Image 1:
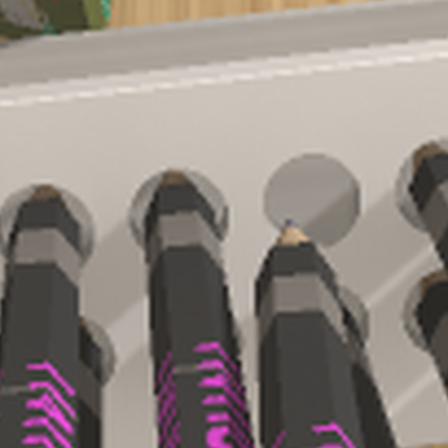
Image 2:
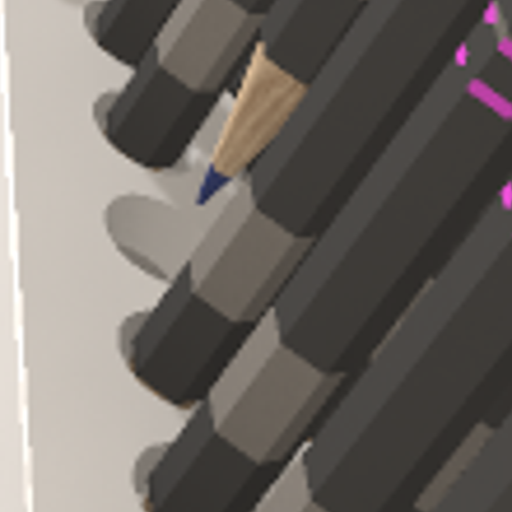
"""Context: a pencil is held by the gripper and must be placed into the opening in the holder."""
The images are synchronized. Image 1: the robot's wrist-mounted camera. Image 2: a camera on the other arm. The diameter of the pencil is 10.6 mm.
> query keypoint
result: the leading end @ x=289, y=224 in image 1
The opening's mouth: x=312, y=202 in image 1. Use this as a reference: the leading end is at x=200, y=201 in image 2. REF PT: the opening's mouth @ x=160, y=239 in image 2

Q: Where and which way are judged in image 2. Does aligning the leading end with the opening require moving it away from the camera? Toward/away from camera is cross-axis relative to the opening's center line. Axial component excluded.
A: Yes
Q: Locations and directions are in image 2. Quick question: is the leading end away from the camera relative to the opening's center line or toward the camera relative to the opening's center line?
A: Toward
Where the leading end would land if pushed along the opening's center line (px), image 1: x=283, y=201
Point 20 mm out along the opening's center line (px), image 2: x=246, y=114
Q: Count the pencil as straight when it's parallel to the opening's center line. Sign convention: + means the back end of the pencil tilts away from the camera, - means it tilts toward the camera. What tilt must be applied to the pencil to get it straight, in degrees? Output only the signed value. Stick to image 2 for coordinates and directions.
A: +4
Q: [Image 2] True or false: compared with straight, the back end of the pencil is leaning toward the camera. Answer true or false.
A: true
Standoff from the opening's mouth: 9.8 mm
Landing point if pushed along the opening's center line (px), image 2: x=158, y=262
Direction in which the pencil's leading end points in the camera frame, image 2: [-0.49, 0.75, 0.44]
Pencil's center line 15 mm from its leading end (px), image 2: x=262, y=108
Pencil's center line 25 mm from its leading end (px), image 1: x=295, y=281
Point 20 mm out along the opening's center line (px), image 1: x=327, y=250
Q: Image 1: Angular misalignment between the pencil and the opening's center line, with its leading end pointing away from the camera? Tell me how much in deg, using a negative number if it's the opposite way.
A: +3
